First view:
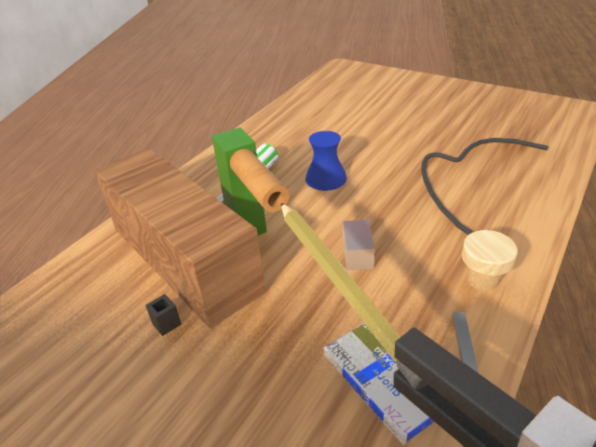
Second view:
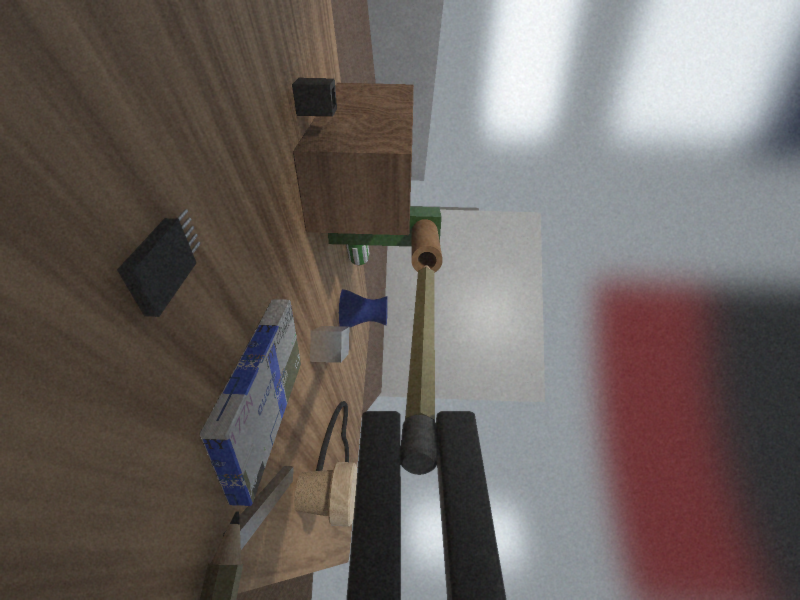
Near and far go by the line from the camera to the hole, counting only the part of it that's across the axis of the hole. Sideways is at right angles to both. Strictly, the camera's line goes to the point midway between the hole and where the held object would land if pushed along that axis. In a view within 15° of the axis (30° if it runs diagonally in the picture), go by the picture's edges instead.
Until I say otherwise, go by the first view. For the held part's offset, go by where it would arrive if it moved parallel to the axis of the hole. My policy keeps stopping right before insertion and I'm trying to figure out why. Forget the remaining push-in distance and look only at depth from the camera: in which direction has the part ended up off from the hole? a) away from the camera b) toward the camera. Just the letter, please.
a
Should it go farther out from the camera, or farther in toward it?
Farther in toward the camera, 0.9 mm.
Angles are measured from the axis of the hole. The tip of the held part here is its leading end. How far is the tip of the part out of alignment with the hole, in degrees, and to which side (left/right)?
1.9 degrees, right
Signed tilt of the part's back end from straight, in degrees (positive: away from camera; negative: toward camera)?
+2.0°
